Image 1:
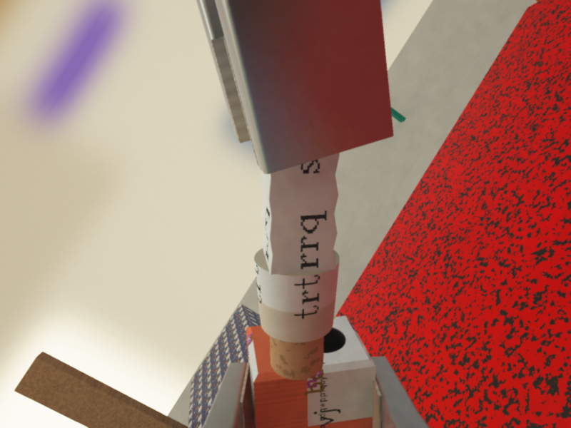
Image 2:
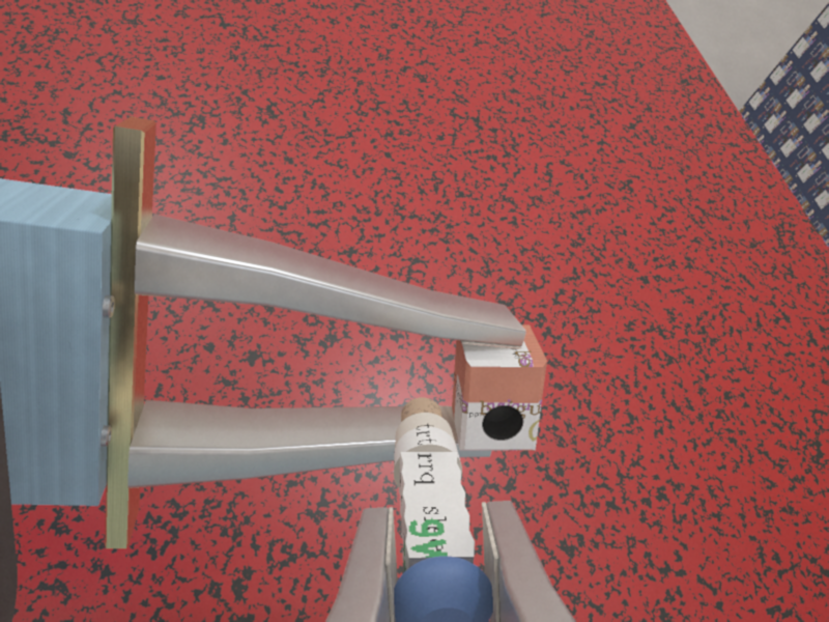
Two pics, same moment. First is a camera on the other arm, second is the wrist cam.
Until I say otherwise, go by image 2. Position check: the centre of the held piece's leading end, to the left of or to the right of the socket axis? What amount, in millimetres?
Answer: Left, 19.7 mm
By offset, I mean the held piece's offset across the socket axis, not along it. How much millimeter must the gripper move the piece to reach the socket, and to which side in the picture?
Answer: 19.7 mm to the right
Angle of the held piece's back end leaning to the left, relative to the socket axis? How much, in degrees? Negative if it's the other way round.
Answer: 0
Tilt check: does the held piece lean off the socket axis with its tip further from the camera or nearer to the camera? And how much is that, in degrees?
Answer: Nearer, 1°
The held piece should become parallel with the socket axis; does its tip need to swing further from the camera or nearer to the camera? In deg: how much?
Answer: Further, 1°
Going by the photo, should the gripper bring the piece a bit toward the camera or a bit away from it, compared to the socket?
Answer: A bit away from the camera, 15.7 mm.
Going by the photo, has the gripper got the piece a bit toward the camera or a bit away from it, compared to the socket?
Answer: A bit toward the camera, 15.7 mm.
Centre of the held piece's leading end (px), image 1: (296, 363)
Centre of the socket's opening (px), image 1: (323, 338)
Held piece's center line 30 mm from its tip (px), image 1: (296, 208)
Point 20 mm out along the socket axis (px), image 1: (323, 265)
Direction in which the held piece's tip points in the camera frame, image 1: [0.01, 0.95, 0.31]
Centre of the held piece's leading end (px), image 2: (421, 414)
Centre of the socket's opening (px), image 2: (502, 423)
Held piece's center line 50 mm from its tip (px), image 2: (440, 583)
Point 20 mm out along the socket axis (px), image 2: (517, 471)
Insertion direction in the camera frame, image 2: [-0.04, -0.40, 0.91]
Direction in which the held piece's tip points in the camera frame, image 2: [-0.06, -0.42, 0.90]
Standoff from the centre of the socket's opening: 12.1 mm
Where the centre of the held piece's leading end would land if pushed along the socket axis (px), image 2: (418, 388)
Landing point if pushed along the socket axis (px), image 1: (298, 414)
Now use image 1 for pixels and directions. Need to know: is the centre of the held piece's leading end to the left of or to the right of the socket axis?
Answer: Left
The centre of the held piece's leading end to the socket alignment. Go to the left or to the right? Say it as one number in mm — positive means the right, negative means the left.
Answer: 5.6
